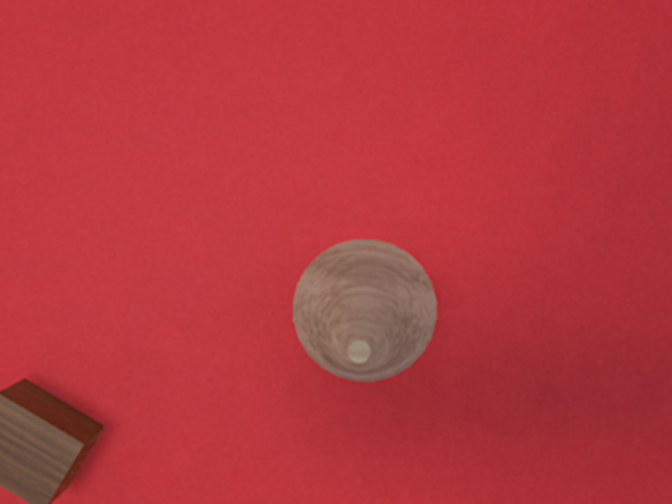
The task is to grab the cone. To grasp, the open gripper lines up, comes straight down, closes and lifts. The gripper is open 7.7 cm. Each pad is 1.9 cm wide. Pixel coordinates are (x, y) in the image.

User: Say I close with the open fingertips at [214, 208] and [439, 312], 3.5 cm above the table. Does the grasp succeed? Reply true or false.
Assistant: false
